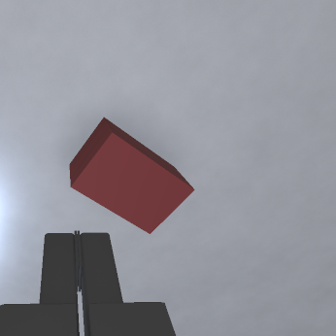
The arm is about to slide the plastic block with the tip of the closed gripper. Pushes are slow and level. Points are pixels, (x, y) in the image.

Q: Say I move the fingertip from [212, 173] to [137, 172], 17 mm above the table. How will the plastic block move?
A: It slides along with almost no turn.
